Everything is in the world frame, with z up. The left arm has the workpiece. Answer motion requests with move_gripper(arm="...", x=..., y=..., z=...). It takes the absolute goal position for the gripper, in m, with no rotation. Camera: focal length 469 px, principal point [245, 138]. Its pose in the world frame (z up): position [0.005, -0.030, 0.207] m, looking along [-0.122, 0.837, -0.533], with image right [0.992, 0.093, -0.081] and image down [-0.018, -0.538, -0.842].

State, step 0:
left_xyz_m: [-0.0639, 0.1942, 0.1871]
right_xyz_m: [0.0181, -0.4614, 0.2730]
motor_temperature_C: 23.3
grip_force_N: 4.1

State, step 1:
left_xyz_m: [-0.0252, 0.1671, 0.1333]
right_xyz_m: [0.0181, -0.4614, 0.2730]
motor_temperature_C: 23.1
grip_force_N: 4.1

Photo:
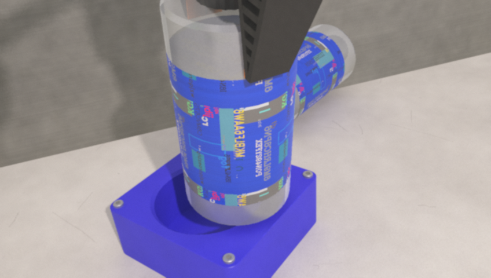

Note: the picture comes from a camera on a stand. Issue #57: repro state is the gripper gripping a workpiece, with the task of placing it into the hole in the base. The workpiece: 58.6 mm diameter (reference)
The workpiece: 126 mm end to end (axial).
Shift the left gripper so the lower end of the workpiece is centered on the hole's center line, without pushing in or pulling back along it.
move_gripper(arm="left", x=-0.0441, y=0.1685, z=0.1333)
